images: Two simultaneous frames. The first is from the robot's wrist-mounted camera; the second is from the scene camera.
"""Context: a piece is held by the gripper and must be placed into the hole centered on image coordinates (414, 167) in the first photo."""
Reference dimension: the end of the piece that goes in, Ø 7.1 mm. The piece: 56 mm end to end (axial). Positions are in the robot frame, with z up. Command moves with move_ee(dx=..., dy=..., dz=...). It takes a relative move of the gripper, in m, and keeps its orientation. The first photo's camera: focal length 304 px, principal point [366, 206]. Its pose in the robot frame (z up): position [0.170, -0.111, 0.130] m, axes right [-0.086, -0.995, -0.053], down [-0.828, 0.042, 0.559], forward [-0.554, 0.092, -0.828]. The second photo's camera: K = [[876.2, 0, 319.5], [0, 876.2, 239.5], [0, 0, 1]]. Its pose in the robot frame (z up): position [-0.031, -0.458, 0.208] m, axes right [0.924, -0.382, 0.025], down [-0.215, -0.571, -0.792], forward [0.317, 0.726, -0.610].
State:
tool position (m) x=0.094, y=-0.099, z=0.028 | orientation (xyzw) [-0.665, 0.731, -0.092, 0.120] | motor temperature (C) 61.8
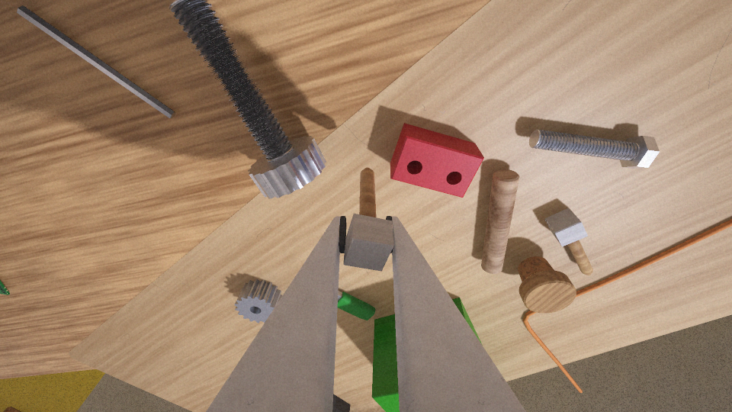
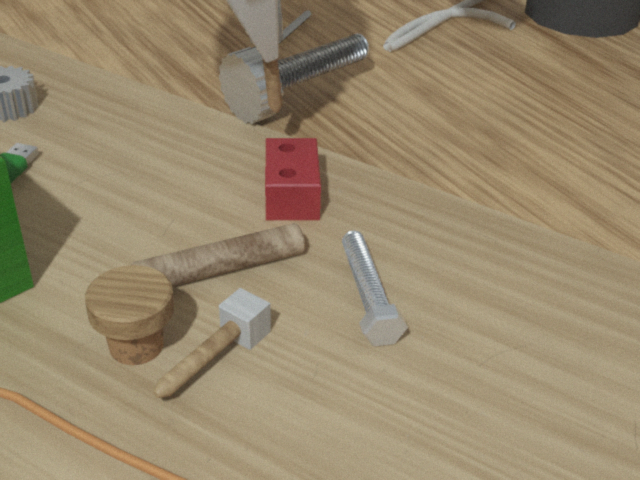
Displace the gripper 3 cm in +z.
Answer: move_ee(dx=0.000, dy=0.000, dz=0.030)
